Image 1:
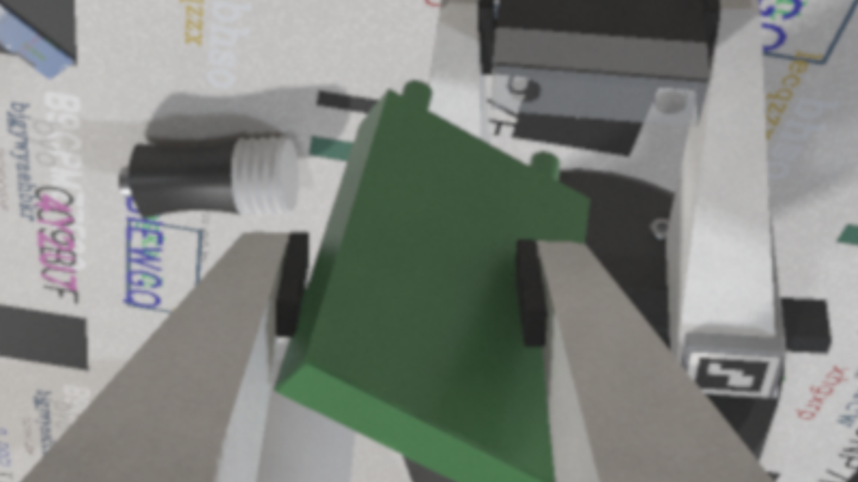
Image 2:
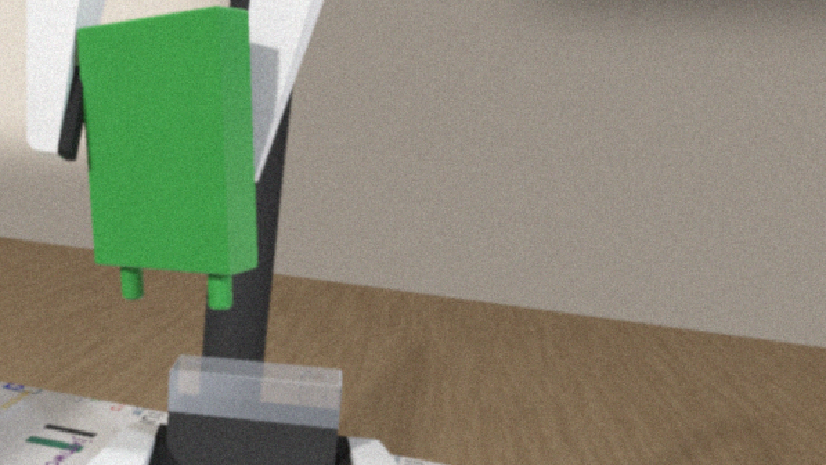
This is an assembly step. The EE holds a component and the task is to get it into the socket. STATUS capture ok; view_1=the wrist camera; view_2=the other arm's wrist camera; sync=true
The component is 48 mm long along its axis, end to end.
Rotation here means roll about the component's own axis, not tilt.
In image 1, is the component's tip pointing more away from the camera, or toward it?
away

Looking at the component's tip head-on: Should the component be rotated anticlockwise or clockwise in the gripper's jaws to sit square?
clockwise
